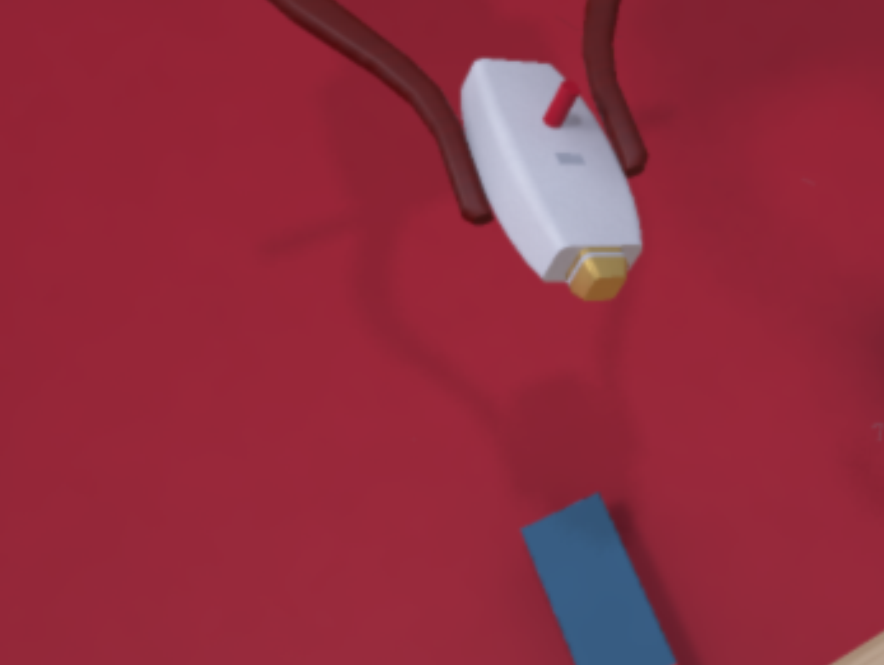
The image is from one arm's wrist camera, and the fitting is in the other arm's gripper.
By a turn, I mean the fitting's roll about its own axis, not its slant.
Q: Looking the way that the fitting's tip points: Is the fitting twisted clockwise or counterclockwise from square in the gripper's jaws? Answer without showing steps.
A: counterclockwise
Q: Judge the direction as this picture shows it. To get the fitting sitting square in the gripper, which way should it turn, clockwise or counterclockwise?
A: counterclockwise
